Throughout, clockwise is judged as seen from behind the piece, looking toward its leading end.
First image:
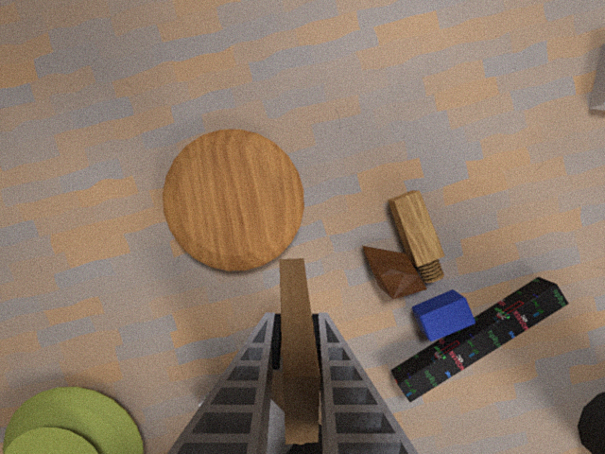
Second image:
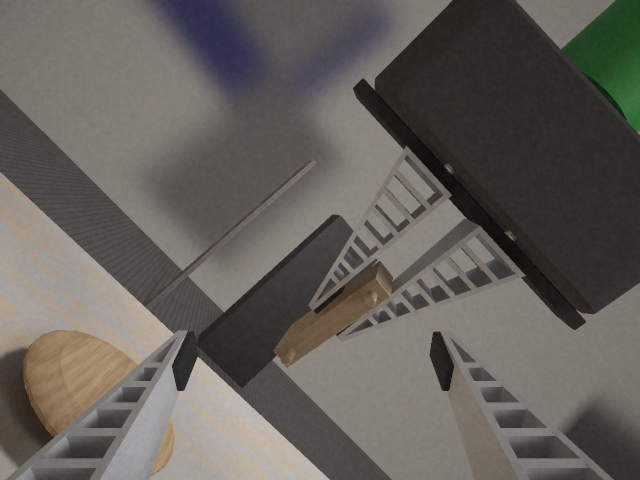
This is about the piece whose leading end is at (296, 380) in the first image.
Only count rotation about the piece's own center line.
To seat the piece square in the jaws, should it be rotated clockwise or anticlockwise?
Clockwise

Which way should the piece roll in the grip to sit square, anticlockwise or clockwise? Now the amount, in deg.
Clockwise, 4.2°
